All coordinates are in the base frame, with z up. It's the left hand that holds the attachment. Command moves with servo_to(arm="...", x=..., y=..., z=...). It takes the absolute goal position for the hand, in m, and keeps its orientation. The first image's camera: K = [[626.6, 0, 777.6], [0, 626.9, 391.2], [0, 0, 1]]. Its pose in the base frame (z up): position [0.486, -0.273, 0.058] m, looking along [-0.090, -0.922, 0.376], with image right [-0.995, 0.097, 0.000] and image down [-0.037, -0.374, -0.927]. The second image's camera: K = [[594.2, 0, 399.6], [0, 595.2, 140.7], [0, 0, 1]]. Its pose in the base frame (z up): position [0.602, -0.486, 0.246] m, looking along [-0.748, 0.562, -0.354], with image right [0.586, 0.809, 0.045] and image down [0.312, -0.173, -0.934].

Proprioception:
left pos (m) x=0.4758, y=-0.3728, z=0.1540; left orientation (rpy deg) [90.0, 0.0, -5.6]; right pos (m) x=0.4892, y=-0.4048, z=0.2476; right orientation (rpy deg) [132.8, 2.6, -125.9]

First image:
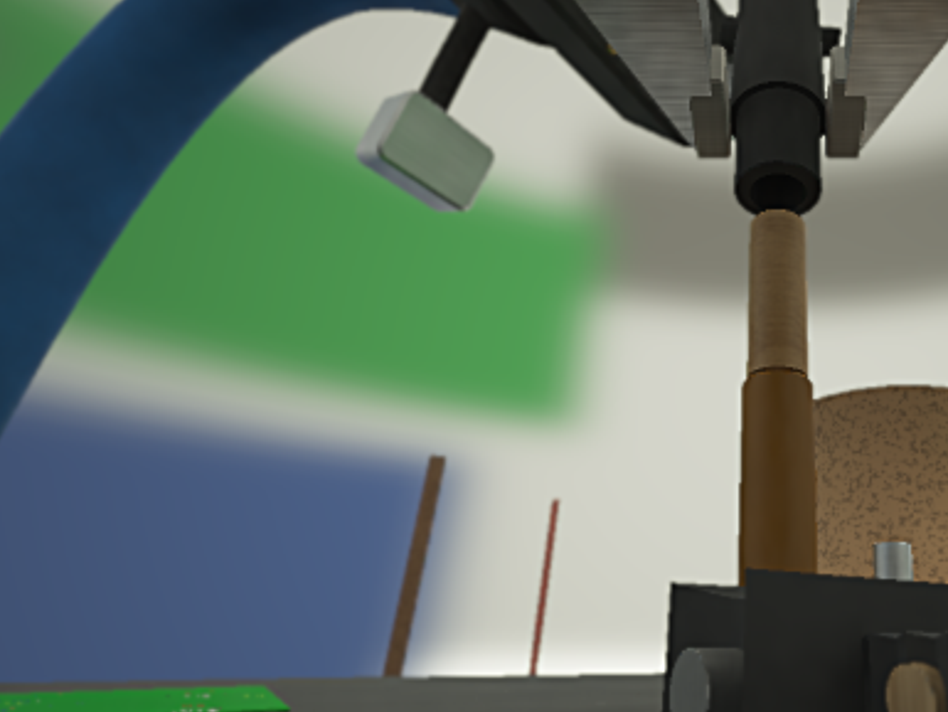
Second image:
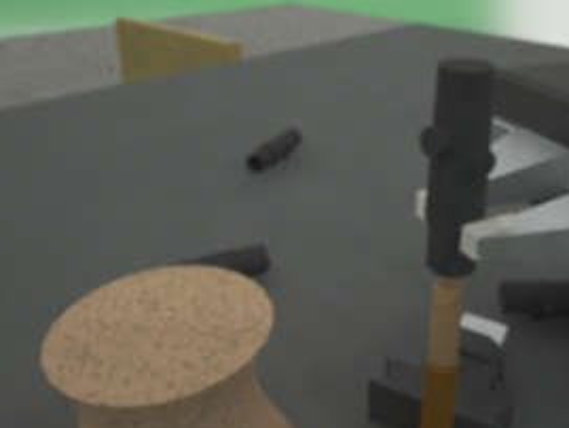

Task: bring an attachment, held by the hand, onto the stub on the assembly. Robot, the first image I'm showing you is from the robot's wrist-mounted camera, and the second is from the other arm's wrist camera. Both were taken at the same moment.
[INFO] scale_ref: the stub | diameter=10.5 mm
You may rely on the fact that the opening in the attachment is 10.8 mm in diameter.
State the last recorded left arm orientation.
[90.0, 0.0, -5.6]
